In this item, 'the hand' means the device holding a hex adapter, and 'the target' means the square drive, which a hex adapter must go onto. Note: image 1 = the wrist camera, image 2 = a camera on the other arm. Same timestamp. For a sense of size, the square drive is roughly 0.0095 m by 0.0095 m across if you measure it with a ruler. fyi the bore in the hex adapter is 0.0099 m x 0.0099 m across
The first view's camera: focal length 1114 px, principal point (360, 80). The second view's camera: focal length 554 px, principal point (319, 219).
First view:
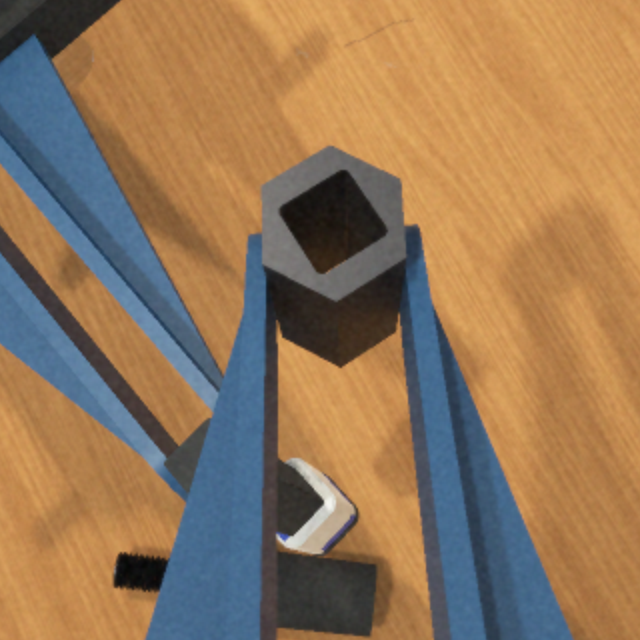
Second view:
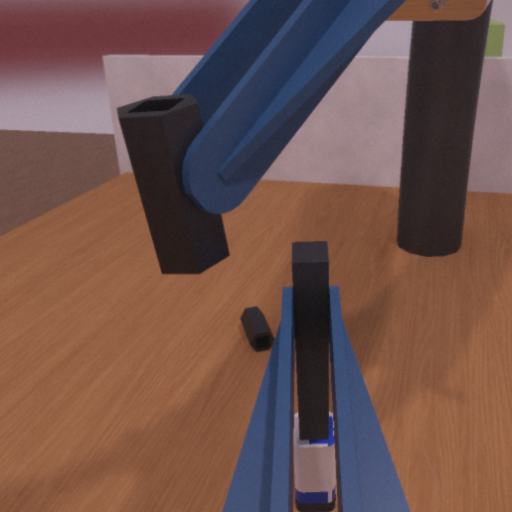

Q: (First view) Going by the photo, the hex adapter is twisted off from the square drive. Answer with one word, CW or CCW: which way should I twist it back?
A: CCW

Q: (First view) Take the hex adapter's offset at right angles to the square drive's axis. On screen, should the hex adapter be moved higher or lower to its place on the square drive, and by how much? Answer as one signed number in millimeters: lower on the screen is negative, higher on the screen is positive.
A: -23 mm

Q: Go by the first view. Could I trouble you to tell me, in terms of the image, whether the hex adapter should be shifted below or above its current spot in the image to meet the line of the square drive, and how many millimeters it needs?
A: Below, 23 mm

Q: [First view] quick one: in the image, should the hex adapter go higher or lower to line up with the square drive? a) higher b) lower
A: b

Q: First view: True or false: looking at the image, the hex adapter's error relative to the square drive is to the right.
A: True

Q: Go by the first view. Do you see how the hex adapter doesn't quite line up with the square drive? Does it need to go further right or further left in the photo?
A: It needs to go further left.

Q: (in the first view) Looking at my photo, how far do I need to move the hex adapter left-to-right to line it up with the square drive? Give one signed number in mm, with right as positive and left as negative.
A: -19 mm

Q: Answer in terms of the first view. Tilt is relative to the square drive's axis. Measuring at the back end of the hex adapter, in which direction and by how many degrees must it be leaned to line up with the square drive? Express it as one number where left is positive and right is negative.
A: +7°

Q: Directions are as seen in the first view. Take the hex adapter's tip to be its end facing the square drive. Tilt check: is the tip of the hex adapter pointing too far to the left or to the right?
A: left
